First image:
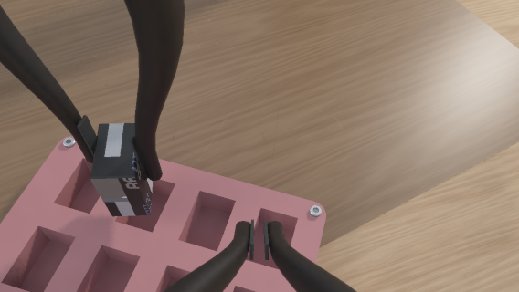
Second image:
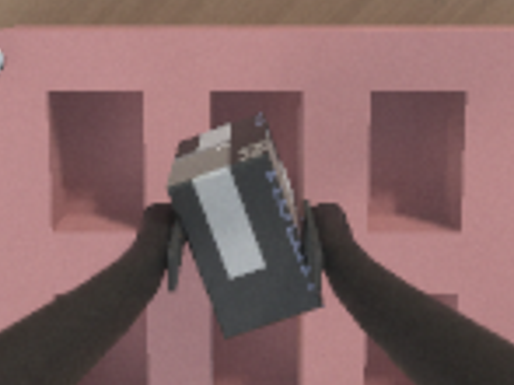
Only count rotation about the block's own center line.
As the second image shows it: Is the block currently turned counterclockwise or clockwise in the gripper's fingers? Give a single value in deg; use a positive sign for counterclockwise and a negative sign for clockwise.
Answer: +19.8
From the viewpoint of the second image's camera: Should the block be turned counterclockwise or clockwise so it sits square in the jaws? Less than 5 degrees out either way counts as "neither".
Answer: Clockwise
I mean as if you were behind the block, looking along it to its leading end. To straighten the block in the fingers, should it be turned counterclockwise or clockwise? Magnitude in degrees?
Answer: Clockwise, 19.8 degrees
